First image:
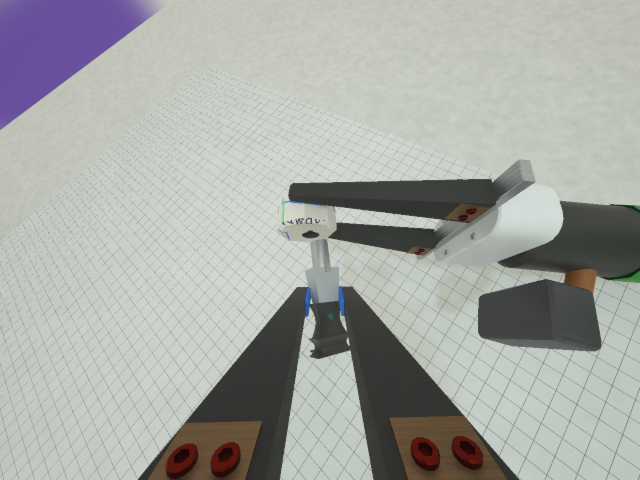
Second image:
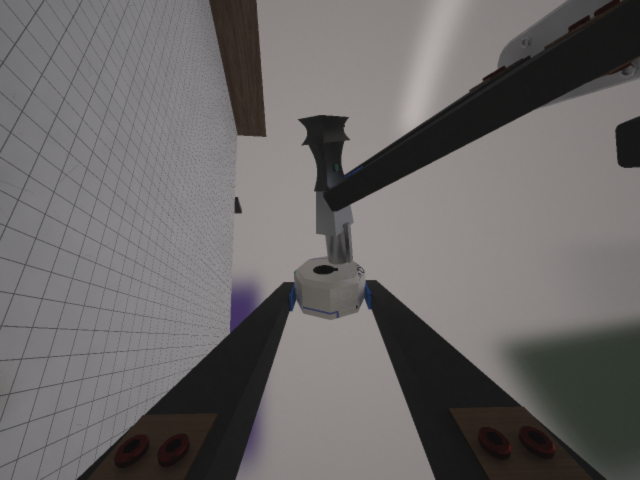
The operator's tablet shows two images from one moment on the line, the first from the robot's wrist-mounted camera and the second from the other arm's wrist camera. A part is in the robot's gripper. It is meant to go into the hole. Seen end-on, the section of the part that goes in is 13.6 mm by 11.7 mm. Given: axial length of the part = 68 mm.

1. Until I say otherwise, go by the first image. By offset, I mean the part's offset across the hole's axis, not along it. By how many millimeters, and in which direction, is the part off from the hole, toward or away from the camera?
8.6 mm toward the camera
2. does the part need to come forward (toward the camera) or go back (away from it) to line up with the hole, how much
back, 8.6 mm
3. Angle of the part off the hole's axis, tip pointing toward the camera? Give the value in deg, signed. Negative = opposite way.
+4
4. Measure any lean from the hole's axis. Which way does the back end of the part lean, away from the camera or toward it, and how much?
Away from the camera, 4 degrees.
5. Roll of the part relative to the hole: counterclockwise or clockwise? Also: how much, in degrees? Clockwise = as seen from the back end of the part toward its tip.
clockwise, 31°
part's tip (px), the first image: [318, 241]
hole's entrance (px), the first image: [310, 235]
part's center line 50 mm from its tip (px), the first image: [328, 320]
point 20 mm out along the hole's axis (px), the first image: [311, 262]
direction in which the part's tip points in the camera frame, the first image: [-0.12, -0.95, 0.28]
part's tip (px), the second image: [338, 259]
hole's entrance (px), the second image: [323, 269]
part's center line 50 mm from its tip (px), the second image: [329, 162]
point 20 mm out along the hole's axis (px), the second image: [322, 236]
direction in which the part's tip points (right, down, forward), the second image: [0.10, 0.92, 0.38]
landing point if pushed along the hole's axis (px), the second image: [338, 273]
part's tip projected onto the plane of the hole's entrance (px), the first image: [318, 230]
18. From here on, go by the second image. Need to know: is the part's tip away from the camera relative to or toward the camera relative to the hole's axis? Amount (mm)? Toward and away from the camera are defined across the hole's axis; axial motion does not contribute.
toward, 5.7 mm
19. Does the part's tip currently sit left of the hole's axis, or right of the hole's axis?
right
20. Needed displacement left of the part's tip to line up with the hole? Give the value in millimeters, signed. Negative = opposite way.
+8.5
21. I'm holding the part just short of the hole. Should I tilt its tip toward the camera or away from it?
Toward the camera.
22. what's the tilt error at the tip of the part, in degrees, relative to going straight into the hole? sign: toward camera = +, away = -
-5°
